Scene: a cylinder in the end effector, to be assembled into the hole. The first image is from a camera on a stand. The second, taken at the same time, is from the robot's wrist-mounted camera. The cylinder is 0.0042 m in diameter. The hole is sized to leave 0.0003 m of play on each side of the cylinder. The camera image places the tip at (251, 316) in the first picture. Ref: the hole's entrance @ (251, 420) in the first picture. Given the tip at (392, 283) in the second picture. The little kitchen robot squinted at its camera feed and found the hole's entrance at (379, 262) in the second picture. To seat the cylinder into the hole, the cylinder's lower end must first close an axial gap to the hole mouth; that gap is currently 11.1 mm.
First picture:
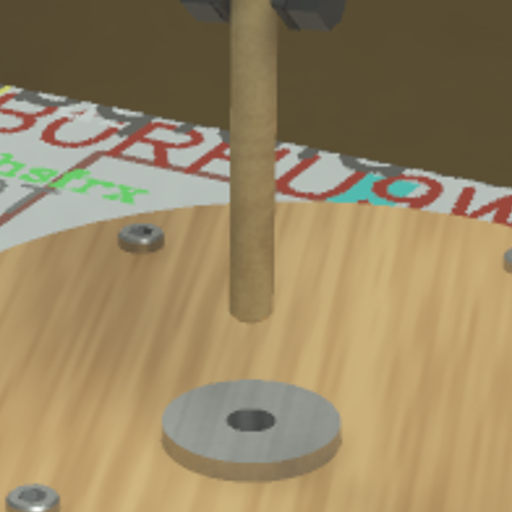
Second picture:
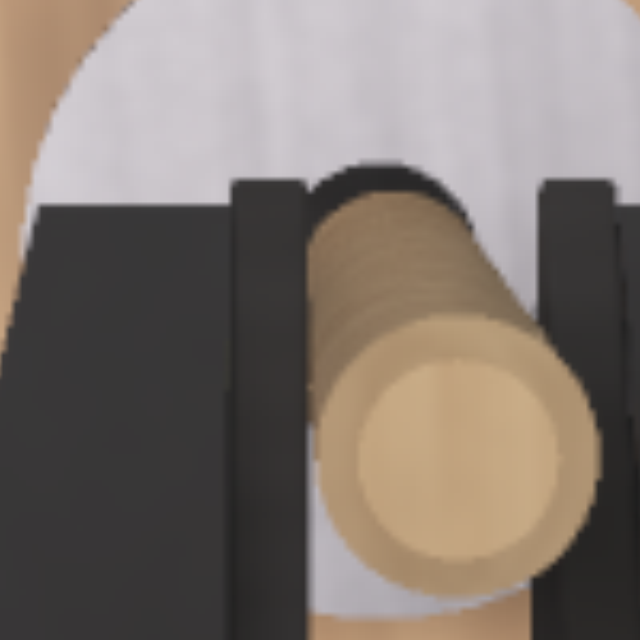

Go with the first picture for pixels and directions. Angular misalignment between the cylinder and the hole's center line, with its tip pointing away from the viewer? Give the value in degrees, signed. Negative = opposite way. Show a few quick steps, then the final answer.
Tip at (251, 316)
30 mm back along its center line: (254, 16)
If it were straight, that would be at (254, 16)
The difference has a component of 0.0 px away from the viewer
At about 3.95 px/mm, that's 0.0 / 3.95 = 0.0 mm
Its back end leans asin(0.0 / 30) = 0° that way
So: 0
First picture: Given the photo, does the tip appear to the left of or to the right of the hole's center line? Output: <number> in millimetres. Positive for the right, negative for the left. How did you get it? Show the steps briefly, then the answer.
Tip at (251, 316), hole at (251, 420)
Gap along the axis ≈ 11.1 mm
Pushed straight in, it lands at (249, 420)
Its miss has a component of 1.3 px to the left
Scale that way ≈ 10.48 px/mm
Offset = 1.3 / 10.48 = 0.1 mm
So: -0.1
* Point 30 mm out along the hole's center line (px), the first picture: (254, 131)
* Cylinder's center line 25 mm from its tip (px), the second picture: (415, 343)
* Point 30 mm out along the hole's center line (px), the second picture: (402, 326)
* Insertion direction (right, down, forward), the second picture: [0.00, -0.04, 1.00]
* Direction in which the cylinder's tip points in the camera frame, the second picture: [0.00, -0.04, 1.00]
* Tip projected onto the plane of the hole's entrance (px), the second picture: (384, 262)
